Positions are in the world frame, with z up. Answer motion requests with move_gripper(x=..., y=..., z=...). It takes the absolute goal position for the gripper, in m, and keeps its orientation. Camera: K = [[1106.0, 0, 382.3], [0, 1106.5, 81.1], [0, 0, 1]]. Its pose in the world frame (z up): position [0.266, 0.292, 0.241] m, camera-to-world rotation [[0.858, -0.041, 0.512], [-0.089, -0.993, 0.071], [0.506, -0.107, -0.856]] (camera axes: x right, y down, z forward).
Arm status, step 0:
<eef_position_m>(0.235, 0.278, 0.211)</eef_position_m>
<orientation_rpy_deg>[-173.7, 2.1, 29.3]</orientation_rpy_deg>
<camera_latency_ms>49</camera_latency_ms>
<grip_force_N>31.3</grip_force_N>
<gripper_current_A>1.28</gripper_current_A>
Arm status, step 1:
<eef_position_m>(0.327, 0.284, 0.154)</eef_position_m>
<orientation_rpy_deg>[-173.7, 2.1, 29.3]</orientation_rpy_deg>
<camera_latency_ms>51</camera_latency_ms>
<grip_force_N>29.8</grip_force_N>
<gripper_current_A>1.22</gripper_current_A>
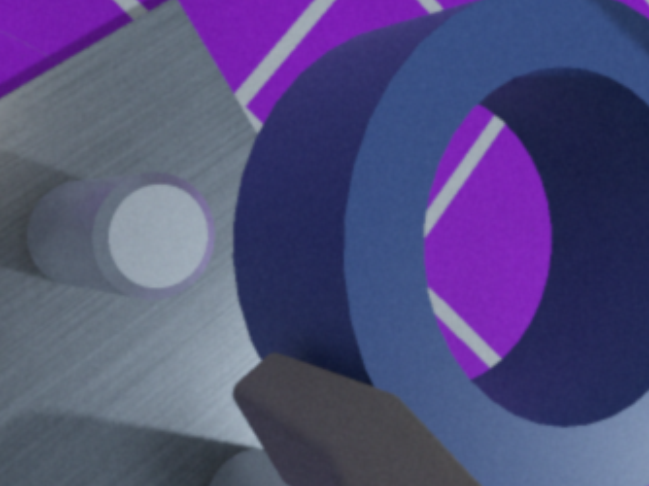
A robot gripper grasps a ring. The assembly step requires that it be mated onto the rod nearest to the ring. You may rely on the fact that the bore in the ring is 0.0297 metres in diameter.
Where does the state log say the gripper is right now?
(0.327, 0.284, 0.154)

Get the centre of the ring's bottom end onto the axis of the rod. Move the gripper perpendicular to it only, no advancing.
move_gripper(x=0.325, y=0.284, z=0.154)

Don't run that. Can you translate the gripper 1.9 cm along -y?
move_gripper(x=0.327, y=0.265, z=0.154)
